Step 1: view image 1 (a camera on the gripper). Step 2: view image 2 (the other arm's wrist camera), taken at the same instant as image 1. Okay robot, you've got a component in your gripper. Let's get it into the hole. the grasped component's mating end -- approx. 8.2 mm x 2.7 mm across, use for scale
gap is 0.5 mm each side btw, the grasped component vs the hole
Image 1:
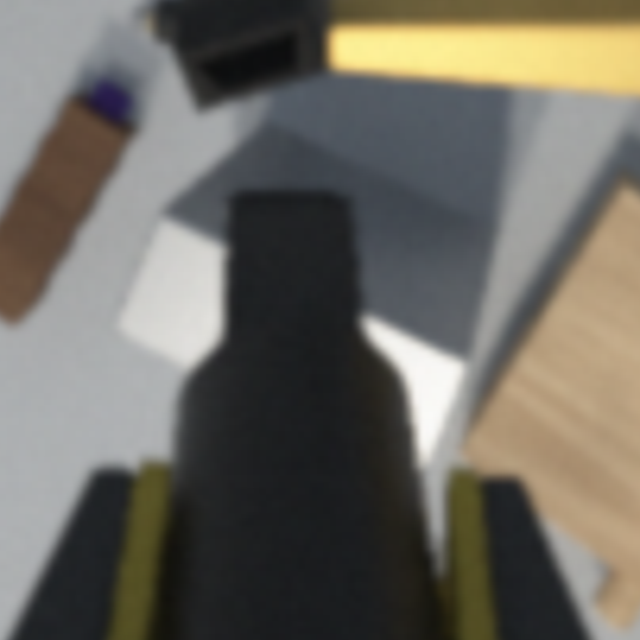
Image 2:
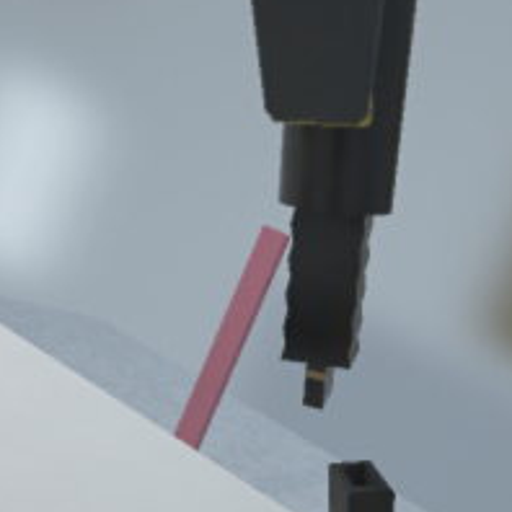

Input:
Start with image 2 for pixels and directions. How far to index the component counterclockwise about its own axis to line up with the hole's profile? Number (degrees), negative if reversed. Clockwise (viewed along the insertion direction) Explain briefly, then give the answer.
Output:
Across its tip, its midline runs from (306, 397) to (327, 400)
Matched to the hole, that would run from (306, 399) to (327, 399)
So it's rolled about 21° clockwise
Answer: +21

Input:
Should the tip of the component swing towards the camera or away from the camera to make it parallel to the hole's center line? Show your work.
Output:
If it were straight, the component would be seen about 74° from end-on
It's seen about 71° from end-on
Its rear end leans 74 - 71 = 3° towards the camera, so its tip points away from the camera
Answer: Towards

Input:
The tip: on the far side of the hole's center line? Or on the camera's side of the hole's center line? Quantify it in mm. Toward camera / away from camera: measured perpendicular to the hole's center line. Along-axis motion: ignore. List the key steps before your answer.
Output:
Image 2: tip at (317, 399), hole at (360, 475)
Image 1: tip at (286, 206), hole at (252, 63)
Let g be the gap along the axis, d the offset away from image 2's camera, and s the offset to the right in image 2
s ≈ -5.8 mm
In image 2 it looks 9.8 mm out along the axis: 0.93 g + 0.36 d + 0.01 s = 9.8
In image 1 it looks 3.7 mm across the axis (right is positive): -0.98 d - 0.21 s = 3.7
Solving: g = 11.6 mm, d = -2.5 mm
Answer: Camera's side, 2.5 mm

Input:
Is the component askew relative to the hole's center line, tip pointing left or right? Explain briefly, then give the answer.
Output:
Tip at (317, 399)
30 mm back along its center line: (339, 155)
If it were straight, that would be at (316, 153)
The difference has a component of 23.9 px right
At about 8.58 px/mm, that's 23.9 / 8.58 = 2.8 mm
Its rear end leans asin(2.8 / 30) = 5° that way, so its tip points left
Answer: Left

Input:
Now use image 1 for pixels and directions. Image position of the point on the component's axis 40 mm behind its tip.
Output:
(301, 621)

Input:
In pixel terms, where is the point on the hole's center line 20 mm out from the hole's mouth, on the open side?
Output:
(238, 214)

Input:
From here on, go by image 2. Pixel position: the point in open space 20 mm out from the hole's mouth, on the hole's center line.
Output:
(362, 331)

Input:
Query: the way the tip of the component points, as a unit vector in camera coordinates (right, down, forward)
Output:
[-0.11, 0.92, 0.37]

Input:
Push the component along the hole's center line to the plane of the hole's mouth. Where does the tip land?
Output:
(317, 482)

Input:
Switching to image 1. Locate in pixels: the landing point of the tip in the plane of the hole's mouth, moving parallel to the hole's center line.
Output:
(290, 120)
